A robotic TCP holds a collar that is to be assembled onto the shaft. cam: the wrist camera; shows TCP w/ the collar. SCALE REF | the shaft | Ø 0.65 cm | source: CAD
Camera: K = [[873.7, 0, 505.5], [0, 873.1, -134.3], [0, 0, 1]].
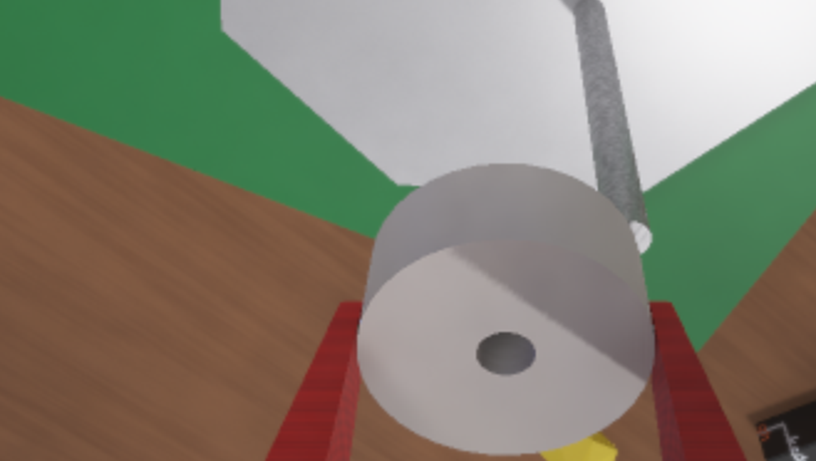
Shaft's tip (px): (627, 239)
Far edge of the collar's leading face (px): (517, 364)
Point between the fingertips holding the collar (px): (505, 316)
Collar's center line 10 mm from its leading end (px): (505, 332)
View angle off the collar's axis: 46.6°
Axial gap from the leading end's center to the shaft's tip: 3.0 mm
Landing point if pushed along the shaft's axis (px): (505, 251)
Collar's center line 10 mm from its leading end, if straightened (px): (506, 332)
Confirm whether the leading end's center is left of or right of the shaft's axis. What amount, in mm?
Left, 17.0 mm
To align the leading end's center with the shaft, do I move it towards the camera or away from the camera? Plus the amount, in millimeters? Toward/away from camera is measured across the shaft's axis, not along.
Towards, 0.6 mm
